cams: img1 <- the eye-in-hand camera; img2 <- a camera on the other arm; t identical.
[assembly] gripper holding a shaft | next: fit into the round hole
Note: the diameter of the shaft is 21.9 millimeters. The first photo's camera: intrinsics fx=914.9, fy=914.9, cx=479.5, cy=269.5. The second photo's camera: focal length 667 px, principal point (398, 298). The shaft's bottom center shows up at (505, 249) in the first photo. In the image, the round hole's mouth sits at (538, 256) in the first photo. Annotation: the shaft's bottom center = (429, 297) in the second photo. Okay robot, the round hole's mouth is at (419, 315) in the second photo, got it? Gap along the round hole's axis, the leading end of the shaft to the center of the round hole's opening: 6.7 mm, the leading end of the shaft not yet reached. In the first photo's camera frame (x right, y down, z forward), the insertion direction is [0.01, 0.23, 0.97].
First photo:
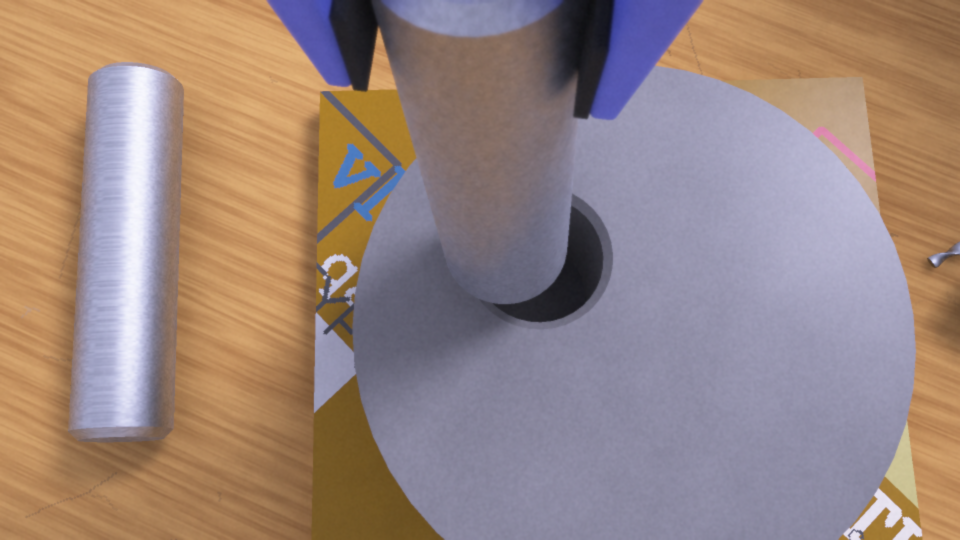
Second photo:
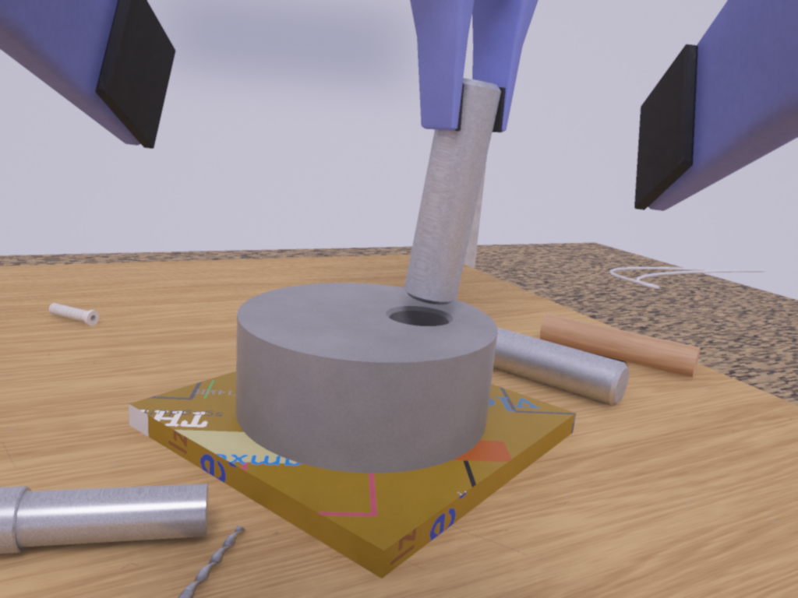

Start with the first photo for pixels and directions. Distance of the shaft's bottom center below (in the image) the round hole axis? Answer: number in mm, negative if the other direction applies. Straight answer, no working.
0
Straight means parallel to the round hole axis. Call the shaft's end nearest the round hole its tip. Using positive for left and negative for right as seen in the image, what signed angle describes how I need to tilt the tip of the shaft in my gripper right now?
3°
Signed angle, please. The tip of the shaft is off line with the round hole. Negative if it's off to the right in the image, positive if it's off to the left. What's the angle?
-3°
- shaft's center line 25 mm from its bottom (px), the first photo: (500, 193)
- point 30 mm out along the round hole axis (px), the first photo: (548, 208)
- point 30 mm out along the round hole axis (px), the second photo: (425, 243)
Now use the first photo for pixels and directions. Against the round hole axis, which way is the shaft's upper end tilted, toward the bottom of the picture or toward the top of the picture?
up
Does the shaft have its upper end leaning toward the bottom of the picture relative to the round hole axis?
no
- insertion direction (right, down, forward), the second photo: [-0.08, 0.96, 0.27]
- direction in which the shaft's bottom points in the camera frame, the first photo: [0.06, 0.32, 0.95]
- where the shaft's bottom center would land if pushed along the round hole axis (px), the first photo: (505, 258)
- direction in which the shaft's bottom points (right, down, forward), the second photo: [-0.18, 0.94, 0.29]
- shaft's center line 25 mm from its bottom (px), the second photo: (441, 239)
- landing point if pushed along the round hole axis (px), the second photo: (427, 312)
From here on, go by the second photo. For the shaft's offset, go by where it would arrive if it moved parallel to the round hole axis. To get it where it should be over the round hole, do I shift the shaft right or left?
left
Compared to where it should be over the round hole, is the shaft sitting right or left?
right
